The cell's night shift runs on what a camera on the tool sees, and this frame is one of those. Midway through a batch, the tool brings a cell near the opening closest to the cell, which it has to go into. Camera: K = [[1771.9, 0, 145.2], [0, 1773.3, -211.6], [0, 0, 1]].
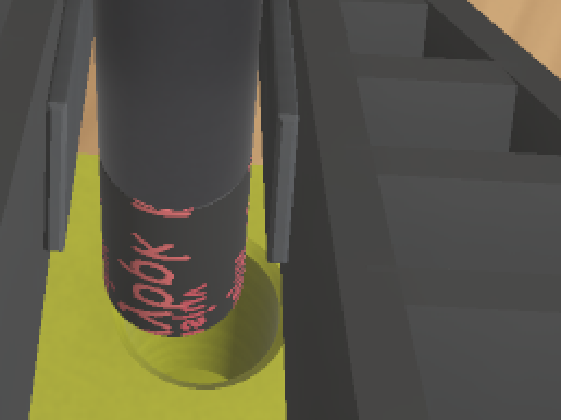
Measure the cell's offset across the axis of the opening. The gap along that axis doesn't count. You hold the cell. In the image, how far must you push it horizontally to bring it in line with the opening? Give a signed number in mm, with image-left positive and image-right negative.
-2 mm
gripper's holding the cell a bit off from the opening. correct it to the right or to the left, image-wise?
to the right
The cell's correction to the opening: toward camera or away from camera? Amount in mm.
Toward camera, 2 mm.
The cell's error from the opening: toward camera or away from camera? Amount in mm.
Away from camera, 2 mm.
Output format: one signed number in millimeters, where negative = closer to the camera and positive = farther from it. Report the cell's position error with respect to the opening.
2
